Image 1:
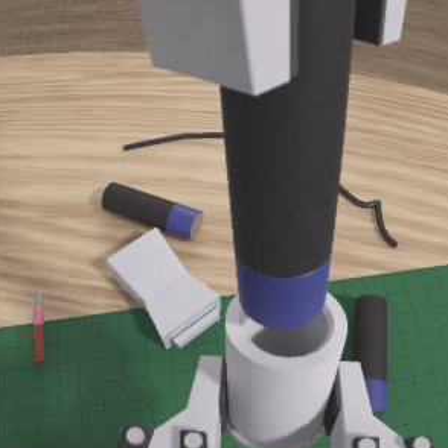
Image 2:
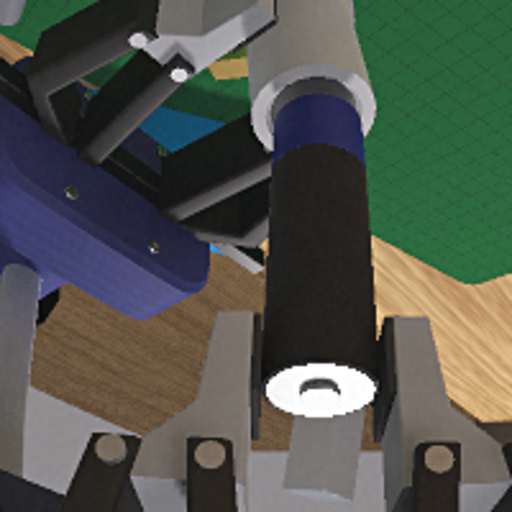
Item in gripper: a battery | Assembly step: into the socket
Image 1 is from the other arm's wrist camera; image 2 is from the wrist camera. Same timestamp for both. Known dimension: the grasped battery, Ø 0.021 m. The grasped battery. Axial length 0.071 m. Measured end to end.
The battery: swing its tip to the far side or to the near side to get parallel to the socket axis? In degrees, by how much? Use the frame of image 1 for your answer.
Near side, 5 degrees
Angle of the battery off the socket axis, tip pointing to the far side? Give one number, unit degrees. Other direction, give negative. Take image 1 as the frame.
5
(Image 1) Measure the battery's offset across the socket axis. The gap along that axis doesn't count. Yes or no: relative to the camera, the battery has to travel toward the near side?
Yes
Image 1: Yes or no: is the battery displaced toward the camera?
No
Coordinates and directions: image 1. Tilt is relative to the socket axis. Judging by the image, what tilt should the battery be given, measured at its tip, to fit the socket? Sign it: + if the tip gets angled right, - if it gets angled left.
-3°
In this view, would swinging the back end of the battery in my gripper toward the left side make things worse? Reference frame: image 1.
Yes
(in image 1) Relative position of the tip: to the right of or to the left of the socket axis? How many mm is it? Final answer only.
Left, 1.8 mm
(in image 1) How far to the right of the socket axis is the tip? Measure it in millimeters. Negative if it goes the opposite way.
-1.8
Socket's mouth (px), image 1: (286, 319)
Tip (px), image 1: (282, 295)
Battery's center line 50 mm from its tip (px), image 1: (284, 98)
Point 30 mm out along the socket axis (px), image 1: (298, 221)
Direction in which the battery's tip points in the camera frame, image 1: [0.02, 0.66, 0.75]
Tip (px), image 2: (317, 127)
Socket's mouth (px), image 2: (314, 114)
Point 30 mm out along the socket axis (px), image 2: (329, 203)
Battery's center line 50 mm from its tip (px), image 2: (319, 299)
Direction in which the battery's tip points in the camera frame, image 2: [0.04, -0.69, 0.72]
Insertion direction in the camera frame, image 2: [-0.07, -0.69, 0.72]
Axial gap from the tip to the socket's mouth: 7.2 mm
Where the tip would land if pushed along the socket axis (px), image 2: (314, 108)
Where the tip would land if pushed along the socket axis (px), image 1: (280, 315)
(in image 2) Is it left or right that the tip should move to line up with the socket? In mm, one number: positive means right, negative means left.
-0.4
